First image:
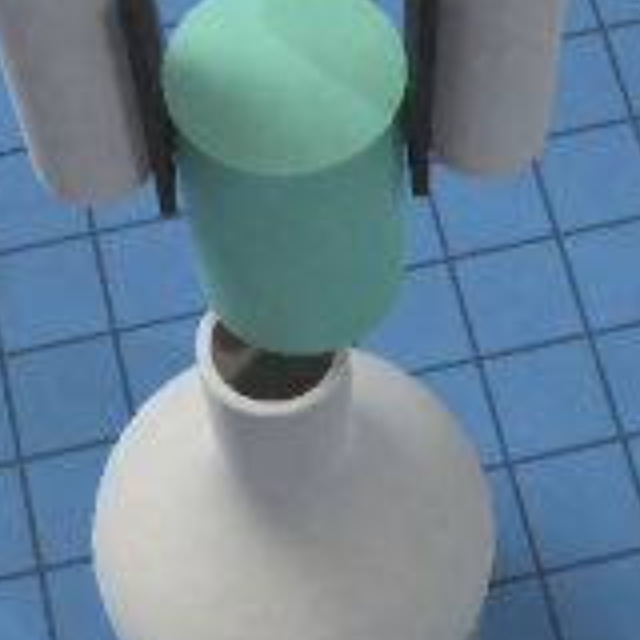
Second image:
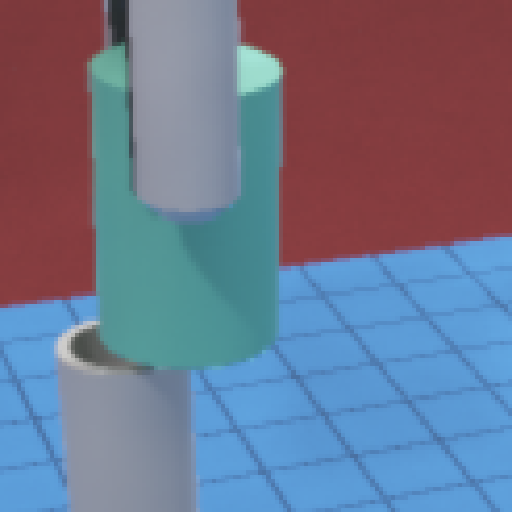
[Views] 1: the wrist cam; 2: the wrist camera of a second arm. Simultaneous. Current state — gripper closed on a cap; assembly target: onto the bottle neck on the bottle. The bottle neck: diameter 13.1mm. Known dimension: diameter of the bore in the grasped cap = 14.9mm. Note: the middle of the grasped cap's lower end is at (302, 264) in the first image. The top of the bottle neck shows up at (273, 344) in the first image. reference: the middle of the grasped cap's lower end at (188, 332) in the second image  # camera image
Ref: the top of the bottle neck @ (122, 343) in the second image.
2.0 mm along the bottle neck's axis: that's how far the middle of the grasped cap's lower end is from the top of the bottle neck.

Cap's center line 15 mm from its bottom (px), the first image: (293, 167)
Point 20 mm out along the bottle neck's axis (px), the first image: (260, 228)
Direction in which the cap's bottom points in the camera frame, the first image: [0.02, 0.41, 0.91]
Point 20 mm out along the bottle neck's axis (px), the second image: (110, 156)
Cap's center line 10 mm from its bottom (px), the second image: (188, 239)
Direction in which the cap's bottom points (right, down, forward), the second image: [-0.09, 0.89, 0.45]
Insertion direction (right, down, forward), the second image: [-0.06, 0.88, 0.47]
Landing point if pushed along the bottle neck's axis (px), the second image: (189, 351)
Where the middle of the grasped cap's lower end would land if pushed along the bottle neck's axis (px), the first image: (303, 276)
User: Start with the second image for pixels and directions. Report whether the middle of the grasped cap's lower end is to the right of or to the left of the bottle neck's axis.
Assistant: Right
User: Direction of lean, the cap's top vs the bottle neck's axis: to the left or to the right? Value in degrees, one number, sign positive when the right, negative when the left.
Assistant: 2
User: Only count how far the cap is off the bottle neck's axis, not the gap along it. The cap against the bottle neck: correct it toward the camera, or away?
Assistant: away
